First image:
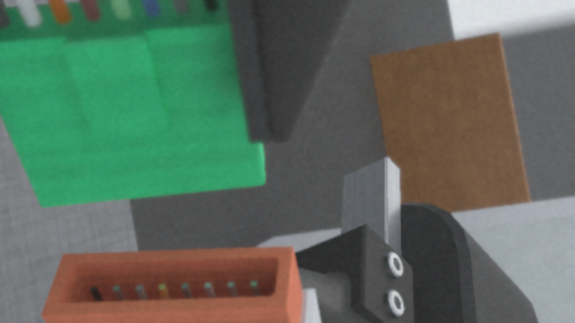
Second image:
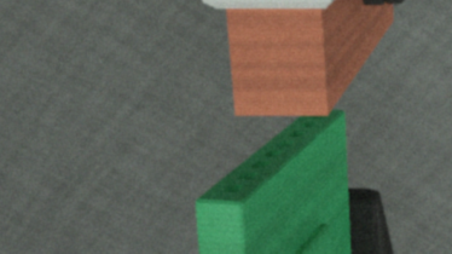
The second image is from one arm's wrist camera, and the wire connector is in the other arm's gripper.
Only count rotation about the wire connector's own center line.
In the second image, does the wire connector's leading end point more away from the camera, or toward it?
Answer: toward
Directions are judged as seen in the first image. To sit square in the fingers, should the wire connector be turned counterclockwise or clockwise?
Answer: clockwise
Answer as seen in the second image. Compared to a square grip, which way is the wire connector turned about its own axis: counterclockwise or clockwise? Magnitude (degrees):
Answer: clockwise, 8°
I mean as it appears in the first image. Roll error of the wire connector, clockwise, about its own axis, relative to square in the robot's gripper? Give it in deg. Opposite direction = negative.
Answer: -8
